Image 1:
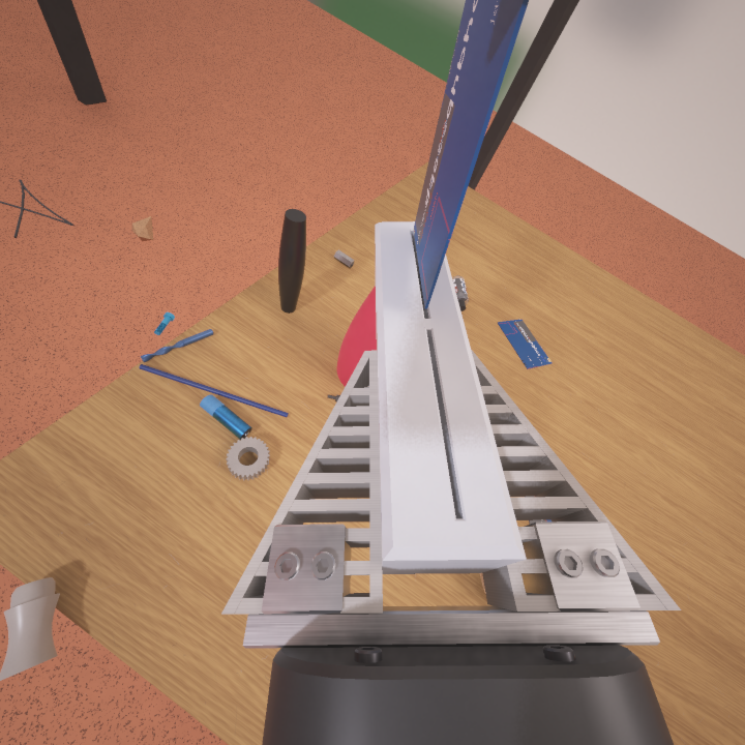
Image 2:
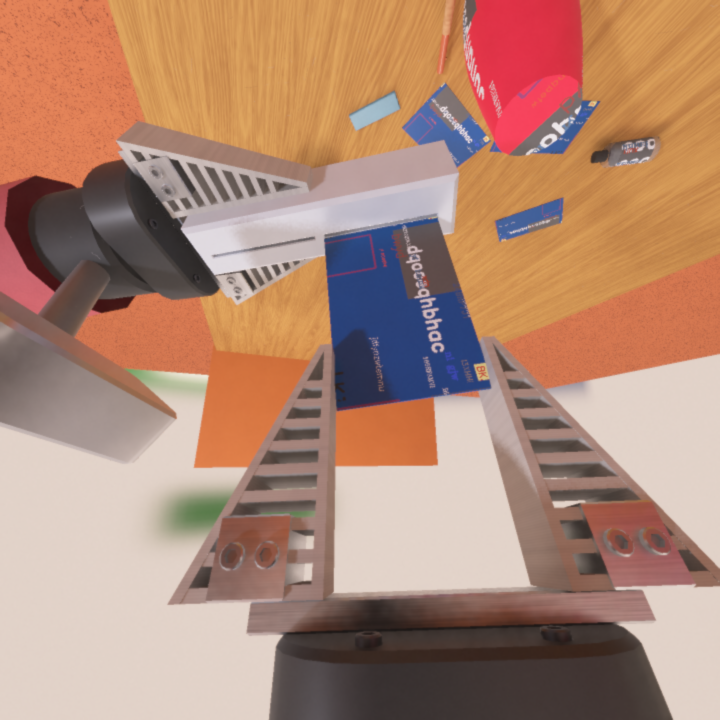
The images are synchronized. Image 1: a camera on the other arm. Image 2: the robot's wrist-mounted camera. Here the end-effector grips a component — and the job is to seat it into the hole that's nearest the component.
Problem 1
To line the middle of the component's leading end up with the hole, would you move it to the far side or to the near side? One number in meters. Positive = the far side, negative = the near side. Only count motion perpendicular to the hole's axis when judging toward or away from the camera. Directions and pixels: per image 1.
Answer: 0.000

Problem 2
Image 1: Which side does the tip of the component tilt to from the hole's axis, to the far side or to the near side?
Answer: Near side

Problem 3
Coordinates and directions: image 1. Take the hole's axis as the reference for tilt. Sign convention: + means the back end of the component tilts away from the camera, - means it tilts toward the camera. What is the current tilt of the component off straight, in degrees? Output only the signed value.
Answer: +4

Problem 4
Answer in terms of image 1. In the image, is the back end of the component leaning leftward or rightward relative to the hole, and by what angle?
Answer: Rightward, 7°

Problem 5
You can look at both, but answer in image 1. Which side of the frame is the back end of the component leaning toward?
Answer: Right

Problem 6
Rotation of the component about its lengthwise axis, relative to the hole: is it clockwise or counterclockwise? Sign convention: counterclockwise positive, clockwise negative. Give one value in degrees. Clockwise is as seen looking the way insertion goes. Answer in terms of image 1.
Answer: -2

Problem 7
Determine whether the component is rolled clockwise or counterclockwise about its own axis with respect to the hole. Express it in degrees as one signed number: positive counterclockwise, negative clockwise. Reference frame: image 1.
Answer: -2
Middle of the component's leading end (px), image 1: (419, 263)
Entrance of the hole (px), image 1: (418, 267)
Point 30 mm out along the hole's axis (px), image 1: (429, 178)
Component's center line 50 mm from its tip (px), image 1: (468, 78)
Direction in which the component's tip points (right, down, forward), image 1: [-0.13, 0.64, 0.76]
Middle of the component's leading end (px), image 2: (379, 228)
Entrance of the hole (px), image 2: (379, 226)
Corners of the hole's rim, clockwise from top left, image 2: (325, 234), (435, 214), (435, 217), (326, 237)
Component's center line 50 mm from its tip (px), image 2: (396, 314)
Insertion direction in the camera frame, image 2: [-0.03, -0.83, 0.56]
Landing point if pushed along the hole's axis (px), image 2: (379, 226)
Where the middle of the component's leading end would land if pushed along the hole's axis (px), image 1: (418, 267)

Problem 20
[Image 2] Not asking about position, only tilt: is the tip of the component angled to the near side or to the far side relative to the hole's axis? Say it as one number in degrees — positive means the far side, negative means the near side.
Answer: -8

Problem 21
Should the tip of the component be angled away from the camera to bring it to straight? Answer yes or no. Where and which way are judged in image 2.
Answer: yes
